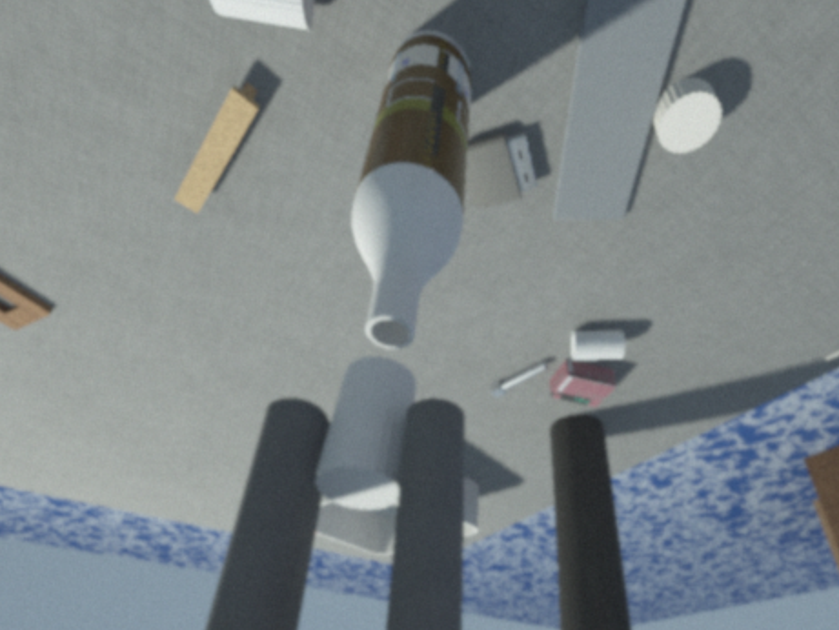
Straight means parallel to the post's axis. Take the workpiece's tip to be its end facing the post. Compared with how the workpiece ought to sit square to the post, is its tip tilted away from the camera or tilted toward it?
Away from the camera
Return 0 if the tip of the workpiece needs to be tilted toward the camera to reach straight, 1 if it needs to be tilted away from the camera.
0
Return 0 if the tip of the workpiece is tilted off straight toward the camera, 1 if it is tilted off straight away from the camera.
1
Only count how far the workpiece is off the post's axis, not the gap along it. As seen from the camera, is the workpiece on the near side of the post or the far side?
far
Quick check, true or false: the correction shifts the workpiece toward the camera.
True
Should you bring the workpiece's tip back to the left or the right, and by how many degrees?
The left, 2°
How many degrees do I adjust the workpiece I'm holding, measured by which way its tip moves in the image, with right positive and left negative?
-2°
